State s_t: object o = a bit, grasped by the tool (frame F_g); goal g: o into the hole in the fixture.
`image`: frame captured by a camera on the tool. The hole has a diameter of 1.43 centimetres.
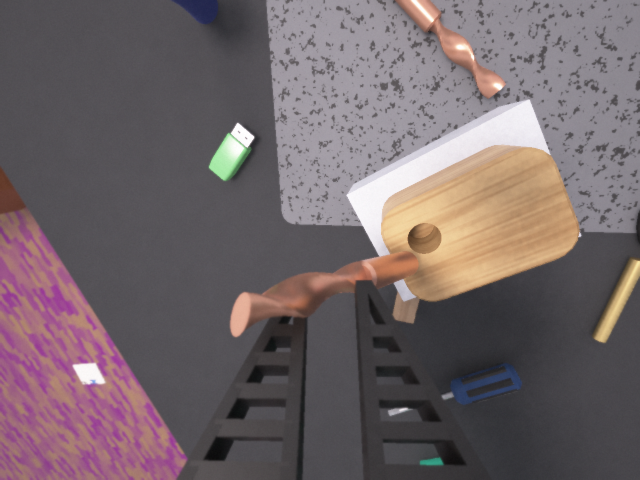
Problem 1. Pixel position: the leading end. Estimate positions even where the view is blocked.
[406, 263]

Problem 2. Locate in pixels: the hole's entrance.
[424, 238]

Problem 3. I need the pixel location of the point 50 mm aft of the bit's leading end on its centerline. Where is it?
[345, 282]

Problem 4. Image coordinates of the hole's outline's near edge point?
[420, 223]

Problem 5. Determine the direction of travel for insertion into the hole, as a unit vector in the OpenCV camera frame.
[0.20, -0.32, 0.93]

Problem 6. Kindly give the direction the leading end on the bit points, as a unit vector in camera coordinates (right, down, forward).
[0.61, -0.06, 0.79]

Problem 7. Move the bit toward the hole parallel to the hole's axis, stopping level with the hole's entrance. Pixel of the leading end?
[406, 259]

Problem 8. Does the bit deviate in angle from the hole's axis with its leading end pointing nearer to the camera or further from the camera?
further

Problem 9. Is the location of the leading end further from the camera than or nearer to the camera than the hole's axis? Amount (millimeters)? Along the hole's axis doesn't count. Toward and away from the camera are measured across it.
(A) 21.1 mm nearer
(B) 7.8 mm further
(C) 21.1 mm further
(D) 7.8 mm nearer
B

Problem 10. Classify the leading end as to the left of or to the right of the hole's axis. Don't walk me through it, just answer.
left

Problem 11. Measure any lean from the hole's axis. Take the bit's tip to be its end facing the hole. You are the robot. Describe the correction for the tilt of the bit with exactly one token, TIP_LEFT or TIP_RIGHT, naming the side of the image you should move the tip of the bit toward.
TIP_LEFT

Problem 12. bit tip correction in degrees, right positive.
-21

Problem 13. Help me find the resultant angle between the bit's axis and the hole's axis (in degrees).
29 degrees
